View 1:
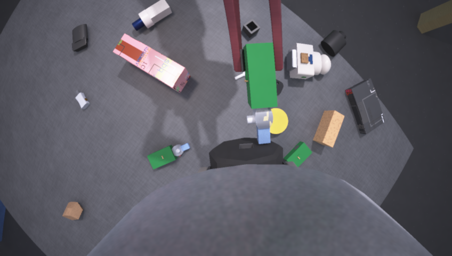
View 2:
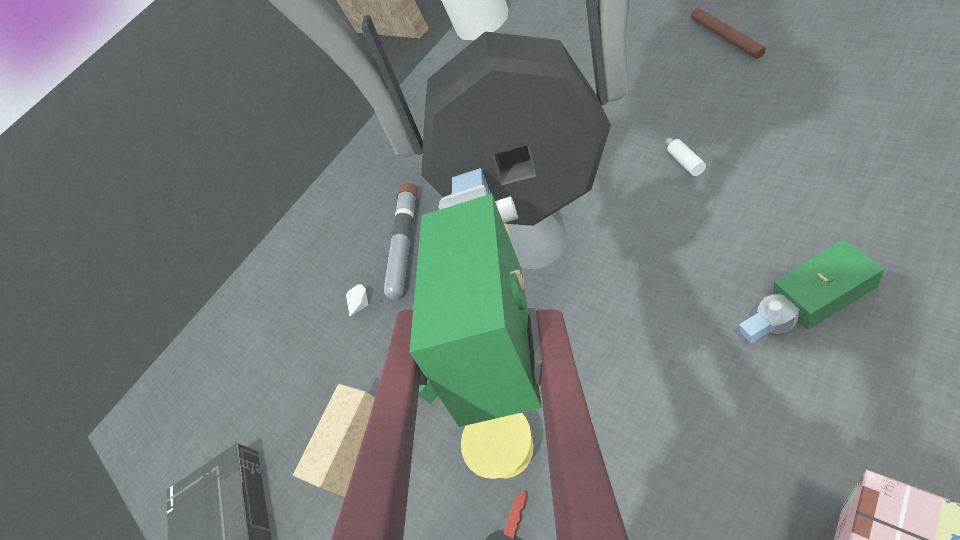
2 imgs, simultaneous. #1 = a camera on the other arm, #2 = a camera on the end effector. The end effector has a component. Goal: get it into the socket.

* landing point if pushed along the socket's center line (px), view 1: [263, 144]
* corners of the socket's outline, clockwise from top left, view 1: [240, 144], [252, 143], [253, 147], [240, 148]

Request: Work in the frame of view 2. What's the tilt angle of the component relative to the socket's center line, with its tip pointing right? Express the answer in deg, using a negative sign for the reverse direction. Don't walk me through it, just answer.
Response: -0.3
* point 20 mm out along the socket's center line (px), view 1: [244, 118]

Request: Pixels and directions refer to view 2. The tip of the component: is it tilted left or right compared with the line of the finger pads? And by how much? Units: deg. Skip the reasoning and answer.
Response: 2.0° left
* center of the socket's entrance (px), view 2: [514, 165]
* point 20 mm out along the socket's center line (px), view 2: [521, 207]
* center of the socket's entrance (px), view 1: [246, 145]
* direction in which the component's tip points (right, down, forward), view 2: [-0.03, -0.64, 0.76]
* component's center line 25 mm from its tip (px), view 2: [473, 238]

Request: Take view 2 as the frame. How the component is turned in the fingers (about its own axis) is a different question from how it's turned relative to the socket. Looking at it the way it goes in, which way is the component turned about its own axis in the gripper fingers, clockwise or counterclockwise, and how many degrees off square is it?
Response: 19.1° counterclockwise

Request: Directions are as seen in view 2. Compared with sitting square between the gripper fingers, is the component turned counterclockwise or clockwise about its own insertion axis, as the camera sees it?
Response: Counterclockwise
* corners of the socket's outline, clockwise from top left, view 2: [494, 155], [527, 146], [534, 175], [502, 183]

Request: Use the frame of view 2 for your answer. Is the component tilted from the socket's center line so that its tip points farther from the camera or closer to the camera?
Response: farther

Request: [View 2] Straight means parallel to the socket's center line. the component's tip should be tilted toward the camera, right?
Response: yes
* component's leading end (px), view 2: [471, 184]

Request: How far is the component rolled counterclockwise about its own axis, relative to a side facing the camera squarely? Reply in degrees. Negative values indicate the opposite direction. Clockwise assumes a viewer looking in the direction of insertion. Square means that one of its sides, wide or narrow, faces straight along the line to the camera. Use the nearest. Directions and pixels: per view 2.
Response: 17.6

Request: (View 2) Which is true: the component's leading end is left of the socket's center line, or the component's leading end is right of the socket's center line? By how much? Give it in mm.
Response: 12.4 mm left

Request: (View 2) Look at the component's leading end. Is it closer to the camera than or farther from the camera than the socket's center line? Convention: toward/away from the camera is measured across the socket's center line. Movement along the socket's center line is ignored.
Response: farther

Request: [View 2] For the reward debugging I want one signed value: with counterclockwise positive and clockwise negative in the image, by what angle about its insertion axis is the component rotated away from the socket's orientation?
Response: 3.4°

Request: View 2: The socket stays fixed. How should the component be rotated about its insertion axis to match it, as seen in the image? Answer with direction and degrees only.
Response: clockwise 3.4 degrees
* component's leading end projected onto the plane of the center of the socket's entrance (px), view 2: [471, 180]
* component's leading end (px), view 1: [263, 141]

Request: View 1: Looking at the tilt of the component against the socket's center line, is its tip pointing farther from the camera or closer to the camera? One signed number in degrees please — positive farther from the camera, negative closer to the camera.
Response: 1.6

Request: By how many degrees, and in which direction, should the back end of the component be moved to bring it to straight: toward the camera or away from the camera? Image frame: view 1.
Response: 1.6°, away from the camera
